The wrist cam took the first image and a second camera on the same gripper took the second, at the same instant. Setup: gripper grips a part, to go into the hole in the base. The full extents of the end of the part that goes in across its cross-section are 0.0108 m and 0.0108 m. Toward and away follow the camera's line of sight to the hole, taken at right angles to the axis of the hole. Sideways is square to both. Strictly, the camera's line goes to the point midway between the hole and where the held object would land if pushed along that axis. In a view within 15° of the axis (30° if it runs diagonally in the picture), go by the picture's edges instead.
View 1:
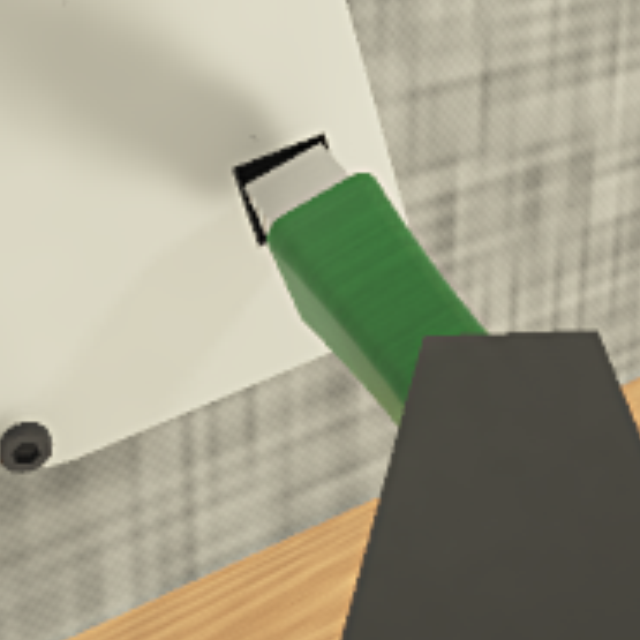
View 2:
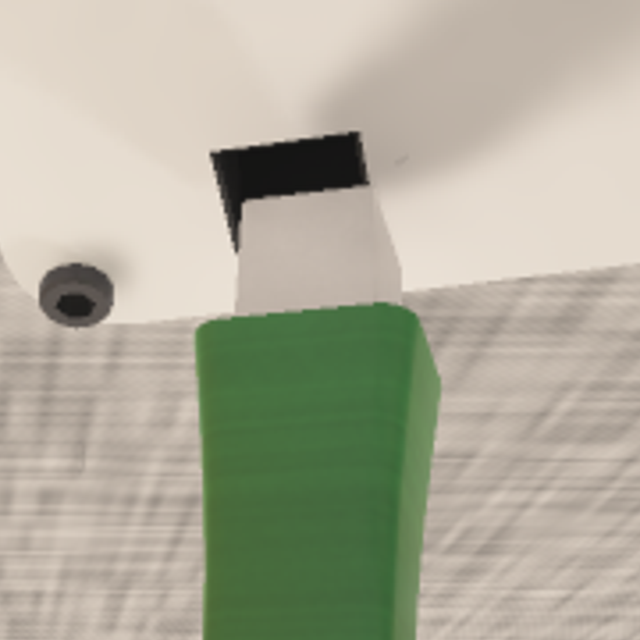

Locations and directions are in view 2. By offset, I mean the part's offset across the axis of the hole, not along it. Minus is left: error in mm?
2 mm
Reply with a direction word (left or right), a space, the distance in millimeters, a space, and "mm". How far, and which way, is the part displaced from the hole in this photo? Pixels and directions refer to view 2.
right 2 mm
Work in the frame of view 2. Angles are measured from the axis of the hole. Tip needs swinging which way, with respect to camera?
Away from the camera.
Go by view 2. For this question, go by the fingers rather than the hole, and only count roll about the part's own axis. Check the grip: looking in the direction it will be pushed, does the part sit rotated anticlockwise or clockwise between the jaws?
It sits rotated anticlockwise between the jaws.
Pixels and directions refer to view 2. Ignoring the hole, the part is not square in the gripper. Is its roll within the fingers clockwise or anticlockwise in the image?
Anticlockwise
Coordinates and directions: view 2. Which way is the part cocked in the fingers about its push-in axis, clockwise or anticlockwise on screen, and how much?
anticlockwise, 15°
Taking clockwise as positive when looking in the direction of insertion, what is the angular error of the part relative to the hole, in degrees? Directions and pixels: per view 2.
-5°
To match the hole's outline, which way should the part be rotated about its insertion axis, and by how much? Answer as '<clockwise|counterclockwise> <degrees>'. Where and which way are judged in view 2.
clockwise 5
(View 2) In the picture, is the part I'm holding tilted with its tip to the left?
No
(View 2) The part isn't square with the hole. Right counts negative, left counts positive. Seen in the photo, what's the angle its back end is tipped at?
4°
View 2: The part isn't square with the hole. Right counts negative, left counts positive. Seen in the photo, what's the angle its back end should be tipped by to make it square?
-4°
